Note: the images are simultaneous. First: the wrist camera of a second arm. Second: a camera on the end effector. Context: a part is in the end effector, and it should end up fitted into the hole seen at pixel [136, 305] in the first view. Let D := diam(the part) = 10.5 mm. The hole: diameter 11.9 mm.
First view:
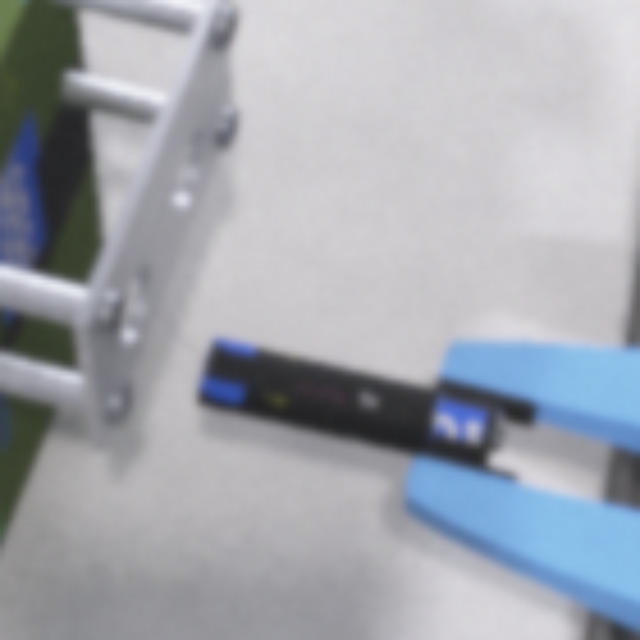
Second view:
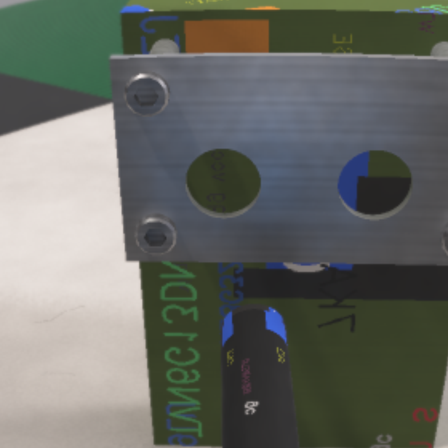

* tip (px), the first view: [204, 370]
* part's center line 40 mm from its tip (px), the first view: [467, 432]
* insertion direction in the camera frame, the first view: [-0.96, -0.26, 0.09]
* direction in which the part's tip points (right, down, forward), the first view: [-0.97, -0.23, 0.01]
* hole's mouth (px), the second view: [223, 183]
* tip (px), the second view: [253, 329]
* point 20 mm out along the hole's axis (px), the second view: [215, 242]
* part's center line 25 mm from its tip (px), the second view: [259, 435]
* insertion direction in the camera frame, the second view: [0.10, -0.54, 0.84]
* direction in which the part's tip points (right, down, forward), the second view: [0.04, -0.58, 0.81]
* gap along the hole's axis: 8 mm
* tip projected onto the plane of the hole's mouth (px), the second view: [254, 303]
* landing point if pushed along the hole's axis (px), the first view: [153, 357]

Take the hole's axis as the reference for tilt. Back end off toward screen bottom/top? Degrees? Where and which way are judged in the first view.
Toward screen top, 1.7°

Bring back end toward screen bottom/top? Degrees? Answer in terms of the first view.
Toward screen bottom, 1.7°

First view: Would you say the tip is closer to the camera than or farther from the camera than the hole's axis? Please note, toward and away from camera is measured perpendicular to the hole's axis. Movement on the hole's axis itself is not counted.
farther

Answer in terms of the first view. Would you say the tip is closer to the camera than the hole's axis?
no
